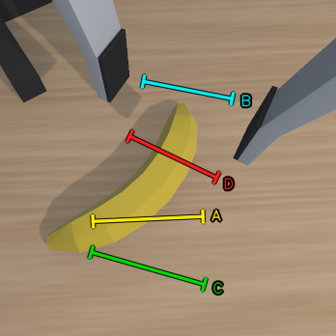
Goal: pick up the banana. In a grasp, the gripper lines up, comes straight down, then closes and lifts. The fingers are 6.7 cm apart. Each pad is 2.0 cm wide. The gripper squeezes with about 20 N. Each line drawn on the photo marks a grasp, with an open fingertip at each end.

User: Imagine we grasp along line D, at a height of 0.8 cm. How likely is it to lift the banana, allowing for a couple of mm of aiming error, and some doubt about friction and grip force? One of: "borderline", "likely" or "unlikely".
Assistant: likely
